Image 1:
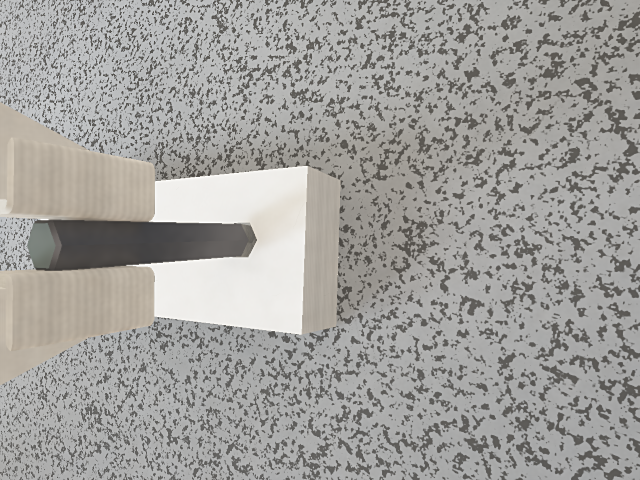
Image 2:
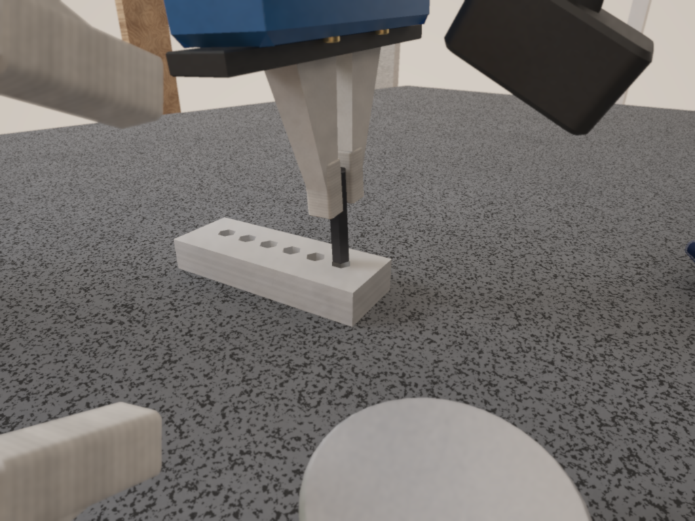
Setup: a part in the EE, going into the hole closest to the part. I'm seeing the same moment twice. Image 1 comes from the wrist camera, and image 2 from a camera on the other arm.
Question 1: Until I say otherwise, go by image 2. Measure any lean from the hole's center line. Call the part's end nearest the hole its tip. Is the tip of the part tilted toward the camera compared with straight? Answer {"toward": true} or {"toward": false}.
{"toward": false}

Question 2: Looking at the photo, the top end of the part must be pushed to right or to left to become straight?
right

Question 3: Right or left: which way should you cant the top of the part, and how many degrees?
Right, 3 degrees
